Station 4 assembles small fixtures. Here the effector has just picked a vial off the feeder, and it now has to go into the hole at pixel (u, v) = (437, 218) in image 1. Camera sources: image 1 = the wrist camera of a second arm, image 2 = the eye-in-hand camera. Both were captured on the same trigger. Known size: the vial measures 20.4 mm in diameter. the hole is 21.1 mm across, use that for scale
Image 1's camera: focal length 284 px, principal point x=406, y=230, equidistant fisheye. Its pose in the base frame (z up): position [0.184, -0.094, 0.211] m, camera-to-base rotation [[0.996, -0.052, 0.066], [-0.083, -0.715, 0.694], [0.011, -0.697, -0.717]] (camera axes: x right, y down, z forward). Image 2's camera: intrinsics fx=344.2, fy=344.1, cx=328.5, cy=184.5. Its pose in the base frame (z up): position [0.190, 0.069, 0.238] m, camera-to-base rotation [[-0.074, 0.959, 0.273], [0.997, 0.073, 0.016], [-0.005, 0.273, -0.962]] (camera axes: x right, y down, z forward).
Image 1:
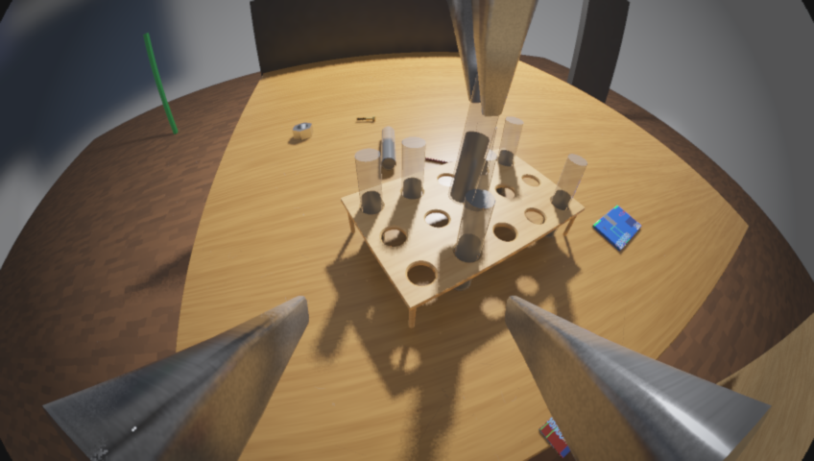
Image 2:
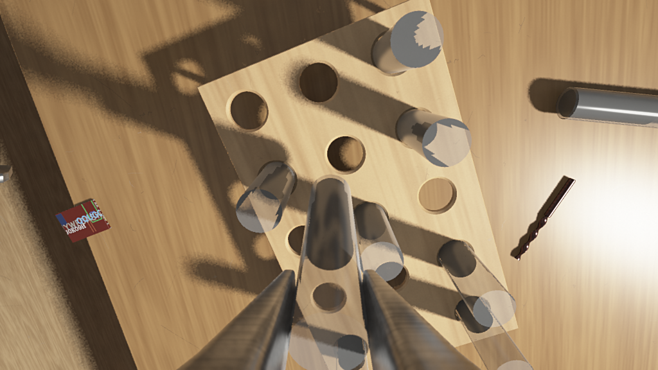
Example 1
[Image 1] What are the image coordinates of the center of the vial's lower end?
x=460, y=197
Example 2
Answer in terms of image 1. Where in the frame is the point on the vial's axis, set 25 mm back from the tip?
x=467, y=171
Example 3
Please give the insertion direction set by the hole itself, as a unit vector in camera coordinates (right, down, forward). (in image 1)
[-0.01, 0.70, 0.72]
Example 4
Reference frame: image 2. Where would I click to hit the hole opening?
x=345, y=154
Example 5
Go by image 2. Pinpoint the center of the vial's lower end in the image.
x=330, y=192
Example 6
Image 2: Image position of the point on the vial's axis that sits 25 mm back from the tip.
x=330, y=214
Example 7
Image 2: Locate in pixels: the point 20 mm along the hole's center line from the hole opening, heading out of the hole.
x=346, y=162
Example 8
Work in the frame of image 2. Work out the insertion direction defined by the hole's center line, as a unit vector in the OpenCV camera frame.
[0.00, -0.27, 0.96]
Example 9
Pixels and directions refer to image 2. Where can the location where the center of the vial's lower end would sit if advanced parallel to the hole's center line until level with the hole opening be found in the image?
x=330, y=178
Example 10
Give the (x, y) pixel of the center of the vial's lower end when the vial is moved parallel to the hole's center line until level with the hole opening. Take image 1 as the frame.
x=455, y=223
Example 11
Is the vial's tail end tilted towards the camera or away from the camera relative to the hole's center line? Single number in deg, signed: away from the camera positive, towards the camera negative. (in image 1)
2
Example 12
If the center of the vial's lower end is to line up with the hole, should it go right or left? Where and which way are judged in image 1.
left
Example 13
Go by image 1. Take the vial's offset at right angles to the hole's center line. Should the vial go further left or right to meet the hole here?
left
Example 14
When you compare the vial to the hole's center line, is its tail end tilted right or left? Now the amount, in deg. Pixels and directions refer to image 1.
5° right
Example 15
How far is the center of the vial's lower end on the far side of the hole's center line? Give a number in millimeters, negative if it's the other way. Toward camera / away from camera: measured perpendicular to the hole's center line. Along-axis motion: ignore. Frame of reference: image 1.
-2.9
